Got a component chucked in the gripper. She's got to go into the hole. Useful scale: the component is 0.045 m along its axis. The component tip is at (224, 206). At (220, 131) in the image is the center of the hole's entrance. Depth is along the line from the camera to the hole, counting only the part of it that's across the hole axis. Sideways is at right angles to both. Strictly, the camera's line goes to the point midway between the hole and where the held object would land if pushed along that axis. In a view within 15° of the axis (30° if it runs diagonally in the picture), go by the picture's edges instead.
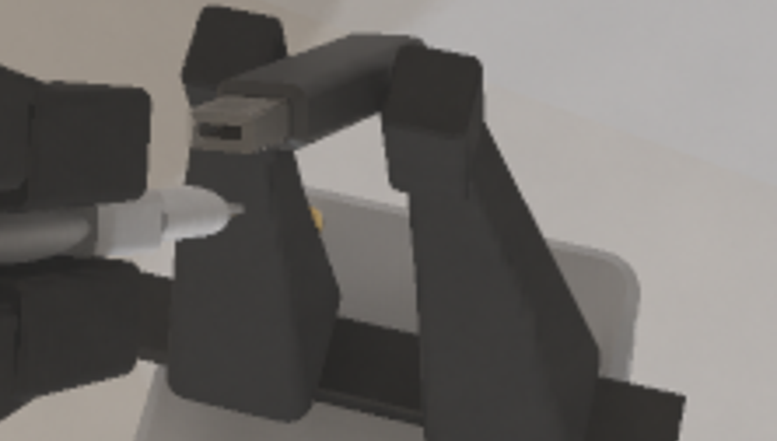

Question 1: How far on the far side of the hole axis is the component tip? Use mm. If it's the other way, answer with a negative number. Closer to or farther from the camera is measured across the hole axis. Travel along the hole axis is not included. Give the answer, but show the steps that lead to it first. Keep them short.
Tip at (224, 206), hole at (220, 131)
Gap along the axis ≈ 9.0 mm
Pushed straight in, it lands at (267, 186)
Its miss has a component of 22.4 px towards the camera
Scale that way ≈ 8.9 px/mm
Offset = 22.4 / 8.9 = 2.5 mm
=> -2.5
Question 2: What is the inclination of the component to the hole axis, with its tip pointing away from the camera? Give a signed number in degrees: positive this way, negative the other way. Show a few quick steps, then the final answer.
Tip at (224, 206)
30 mm back along its center line: (58, 228)
If it were straight, that would be at (50, 288)
The difference has a component of 27.4 px towards the camera
At about 10.11 px/mm, that's 27.4 / 10.11 = 2.7 mm
Its tail end leans asin(2.7 / 30) = 5° that way, so its tip points away from the camera
=> 5
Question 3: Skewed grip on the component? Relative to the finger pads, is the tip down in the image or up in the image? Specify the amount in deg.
0 degrees
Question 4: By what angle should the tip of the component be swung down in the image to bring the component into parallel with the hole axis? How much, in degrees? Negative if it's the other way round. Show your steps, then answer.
Tip at (224, 206)
30 mm back along its center line: (58, 228)
If it were straight, that would be at (50, 288)
The difference has a component of 52.5 px up in the image
At about 12.38 px/mm, that's 52.5 / 12.38 = 4.2 mm
Its tail end leans asin(4.2 / 30) = 8° that way, so its tip points down in the image
=> -8
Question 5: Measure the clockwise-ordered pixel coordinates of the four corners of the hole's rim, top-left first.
(197, 122), (242, 126), (242, 140), (198, 136)
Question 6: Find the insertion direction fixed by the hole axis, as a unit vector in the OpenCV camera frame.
[0.45, -0.10, 0.89]
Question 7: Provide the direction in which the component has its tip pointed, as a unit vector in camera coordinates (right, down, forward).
[0.43, 0.07, 0.90]
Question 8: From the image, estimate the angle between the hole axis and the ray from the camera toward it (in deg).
31
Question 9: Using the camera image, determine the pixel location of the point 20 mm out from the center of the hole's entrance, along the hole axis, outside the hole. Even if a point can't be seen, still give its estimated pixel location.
(114, 174)
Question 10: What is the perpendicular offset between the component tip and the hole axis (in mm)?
7.2
